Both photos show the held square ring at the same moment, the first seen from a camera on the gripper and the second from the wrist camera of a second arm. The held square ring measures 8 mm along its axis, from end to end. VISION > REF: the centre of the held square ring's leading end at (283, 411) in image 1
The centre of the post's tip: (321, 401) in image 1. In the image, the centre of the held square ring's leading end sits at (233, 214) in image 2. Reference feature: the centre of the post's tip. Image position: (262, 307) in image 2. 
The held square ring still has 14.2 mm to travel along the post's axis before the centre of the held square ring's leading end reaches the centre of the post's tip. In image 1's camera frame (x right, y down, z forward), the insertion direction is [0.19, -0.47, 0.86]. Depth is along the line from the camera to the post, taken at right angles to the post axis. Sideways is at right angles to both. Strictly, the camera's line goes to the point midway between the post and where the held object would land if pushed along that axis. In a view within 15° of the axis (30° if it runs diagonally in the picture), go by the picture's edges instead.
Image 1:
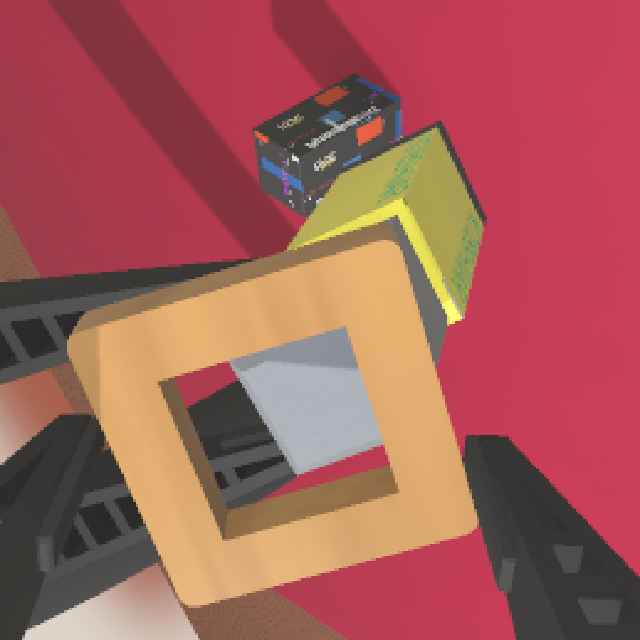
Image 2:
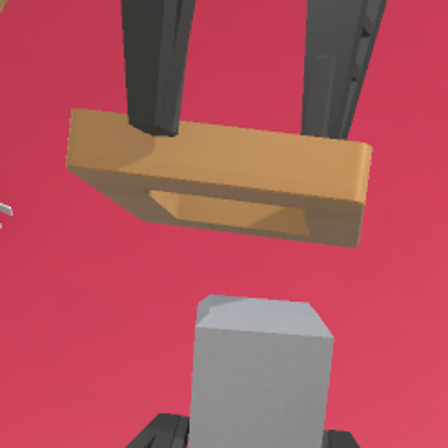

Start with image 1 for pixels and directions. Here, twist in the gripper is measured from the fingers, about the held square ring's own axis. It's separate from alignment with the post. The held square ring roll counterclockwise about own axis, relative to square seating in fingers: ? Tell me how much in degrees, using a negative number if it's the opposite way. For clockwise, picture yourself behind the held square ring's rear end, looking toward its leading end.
21

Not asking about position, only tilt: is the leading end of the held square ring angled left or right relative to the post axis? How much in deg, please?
left, 10°

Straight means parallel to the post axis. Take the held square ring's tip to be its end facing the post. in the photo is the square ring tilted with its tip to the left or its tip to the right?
left

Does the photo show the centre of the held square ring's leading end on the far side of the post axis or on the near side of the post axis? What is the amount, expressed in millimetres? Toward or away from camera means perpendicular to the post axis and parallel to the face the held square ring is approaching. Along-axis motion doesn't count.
near side, 4 mm

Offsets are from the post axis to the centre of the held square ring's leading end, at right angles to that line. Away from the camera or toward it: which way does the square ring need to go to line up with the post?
away

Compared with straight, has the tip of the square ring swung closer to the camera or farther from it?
farther

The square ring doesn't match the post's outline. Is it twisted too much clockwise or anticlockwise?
clockwise

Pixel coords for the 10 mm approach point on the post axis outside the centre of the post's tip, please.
(305, 434)

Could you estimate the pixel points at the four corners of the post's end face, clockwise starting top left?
(241, 372), (345, 328), (400, 430), (298, 468)

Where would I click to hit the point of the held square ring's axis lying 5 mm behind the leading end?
(282, 428)

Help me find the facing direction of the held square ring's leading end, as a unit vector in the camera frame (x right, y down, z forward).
[-0.02, -0.43, 0.90]

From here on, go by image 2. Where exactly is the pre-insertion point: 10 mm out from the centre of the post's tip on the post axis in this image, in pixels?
(267, 245)

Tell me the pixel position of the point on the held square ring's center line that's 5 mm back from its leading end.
(237, 182)

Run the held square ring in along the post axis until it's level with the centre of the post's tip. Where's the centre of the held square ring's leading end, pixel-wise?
(227, 303)

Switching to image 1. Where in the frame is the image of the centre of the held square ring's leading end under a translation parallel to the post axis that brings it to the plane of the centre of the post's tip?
(307, 365)
